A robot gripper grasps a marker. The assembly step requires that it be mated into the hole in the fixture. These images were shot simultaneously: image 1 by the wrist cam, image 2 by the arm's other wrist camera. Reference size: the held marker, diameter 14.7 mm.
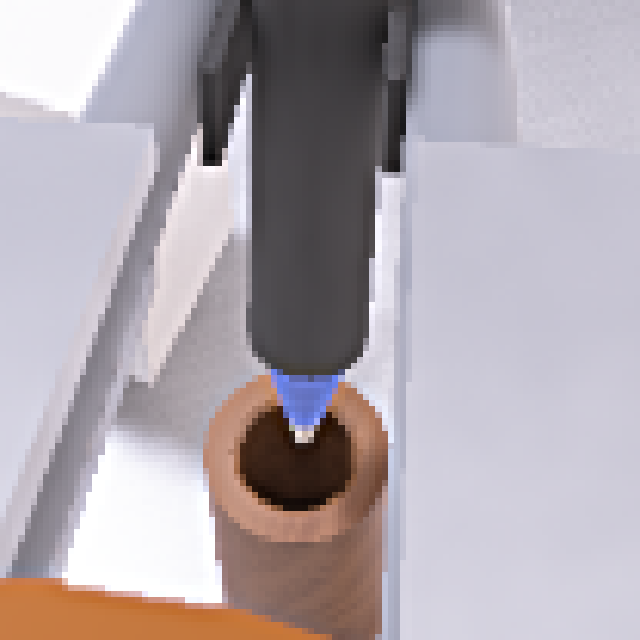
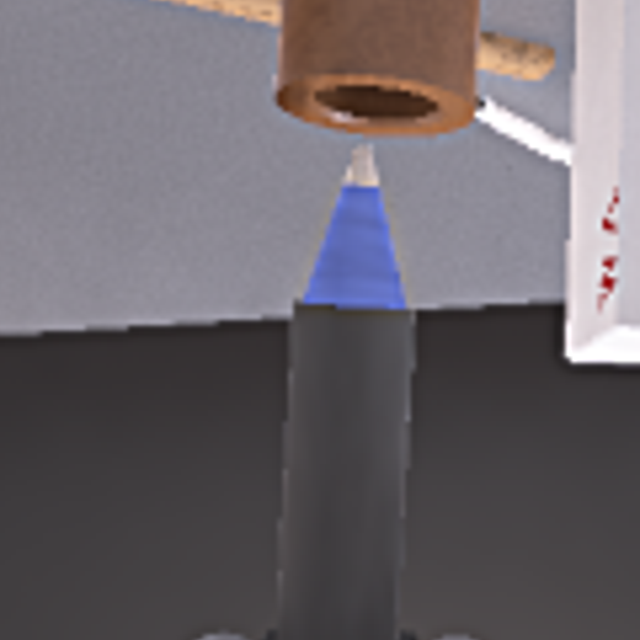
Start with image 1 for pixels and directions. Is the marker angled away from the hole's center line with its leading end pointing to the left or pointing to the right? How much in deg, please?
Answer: Left, 3 deg

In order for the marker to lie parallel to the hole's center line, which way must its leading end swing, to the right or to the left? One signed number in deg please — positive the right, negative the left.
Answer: 3

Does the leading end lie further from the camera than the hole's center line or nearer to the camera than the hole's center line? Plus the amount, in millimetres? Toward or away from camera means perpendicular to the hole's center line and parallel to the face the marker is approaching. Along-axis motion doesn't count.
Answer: Nearer, 1 mm

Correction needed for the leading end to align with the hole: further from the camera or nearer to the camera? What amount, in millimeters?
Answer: Further, 1 mm

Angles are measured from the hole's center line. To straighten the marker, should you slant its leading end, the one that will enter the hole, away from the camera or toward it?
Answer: away

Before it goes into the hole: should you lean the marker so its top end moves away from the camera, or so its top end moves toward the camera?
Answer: toward

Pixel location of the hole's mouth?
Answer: [296, 452]

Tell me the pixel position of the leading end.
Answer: [303, 439]

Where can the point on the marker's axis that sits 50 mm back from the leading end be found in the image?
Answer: [315, 139]

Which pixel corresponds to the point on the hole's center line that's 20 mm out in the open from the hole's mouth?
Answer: [292, 368]

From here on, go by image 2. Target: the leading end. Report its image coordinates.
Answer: [363, 146]

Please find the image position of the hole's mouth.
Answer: [376, 108]

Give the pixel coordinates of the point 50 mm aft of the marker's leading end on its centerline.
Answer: [341, 551]

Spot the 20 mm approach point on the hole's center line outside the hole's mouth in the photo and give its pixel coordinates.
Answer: [367, 265]

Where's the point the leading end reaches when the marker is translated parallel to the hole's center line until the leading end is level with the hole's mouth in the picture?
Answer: [365, 104]

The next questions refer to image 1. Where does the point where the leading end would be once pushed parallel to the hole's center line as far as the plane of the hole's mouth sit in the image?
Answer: [304, 461]

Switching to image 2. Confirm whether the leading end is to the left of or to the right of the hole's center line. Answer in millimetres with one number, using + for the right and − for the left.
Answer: -1
